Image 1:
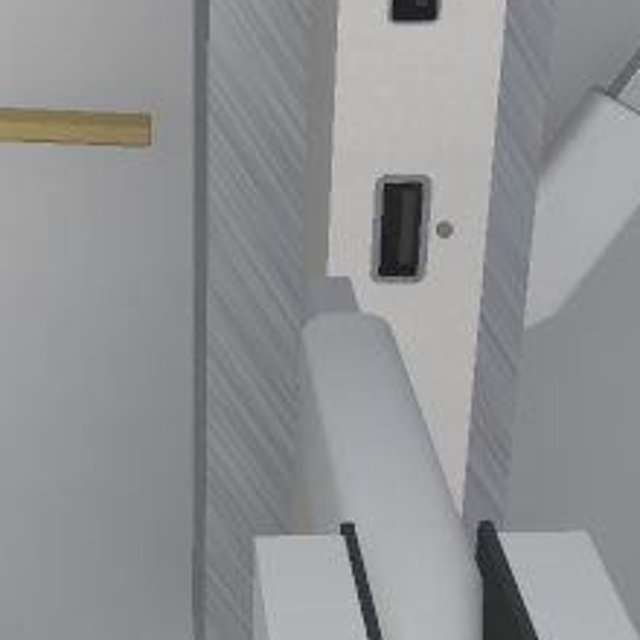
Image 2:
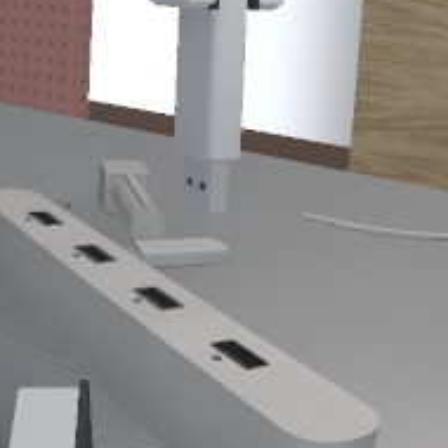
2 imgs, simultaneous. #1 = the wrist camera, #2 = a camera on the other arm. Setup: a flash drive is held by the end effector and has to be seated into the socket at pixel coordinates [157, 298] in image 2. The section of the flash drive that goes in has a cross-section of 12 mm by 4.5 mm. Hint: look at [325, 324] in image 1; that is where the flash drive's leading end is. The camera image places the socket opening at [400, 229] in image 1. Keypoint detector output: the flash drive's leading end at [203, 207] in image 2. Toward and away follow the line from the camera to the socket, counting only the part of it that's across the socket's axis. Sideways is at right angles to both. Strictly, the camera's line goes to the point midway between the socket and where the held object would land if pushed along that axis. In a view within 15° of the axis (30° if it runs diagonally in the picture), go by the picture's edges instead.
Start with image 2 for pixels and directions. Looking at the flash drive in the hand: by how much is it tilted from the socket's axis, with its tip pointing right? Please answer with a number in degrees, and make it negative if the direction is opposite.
+1
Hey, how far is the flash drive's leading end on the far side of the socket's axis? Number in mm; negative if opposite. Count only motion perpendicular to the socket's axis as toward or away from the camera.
+8.0
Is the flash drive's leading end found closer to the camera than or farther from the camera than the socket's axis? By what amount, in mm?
farther, 8.0 mm
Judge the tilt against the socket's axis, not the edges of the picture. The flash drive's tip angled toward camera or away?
toward
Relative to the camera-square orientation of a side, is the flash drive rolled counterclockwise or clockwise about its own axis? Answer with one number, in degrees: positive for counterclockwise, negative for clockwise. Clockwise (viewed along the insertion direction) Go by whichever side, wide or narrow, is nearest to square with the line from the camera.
+33
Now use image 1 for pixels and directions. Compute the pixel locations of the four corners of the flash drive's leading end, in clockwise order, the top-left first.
[306, 275], [349, 274], [344, 372], [302, 373]
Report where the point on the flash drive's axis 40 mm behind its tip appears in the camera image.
[396, 584]
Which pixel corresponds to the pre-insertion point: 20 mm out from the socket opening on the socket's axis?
[437, 308]
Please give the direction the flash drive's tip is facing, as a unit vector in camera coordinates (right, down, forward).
[0.01, -0.39, 0.92]
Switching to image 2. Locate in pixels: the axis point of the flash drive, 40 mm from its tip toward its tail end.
[211, 27]
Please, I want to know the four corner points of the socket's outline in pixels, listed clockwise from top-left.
[135, 290], [153, 287], [181, 306], [162, 309]
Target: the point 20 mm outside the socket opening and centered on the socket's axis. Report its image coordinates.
[163, 211]
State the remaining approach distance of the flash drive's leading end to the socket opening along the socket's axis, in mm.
19.1 mm
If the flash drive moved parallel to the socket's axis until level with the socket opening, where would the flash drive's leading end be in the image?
[197, 287]
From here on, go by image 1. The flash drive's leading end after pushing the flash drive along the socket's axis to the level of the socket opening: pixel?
[303, 248]
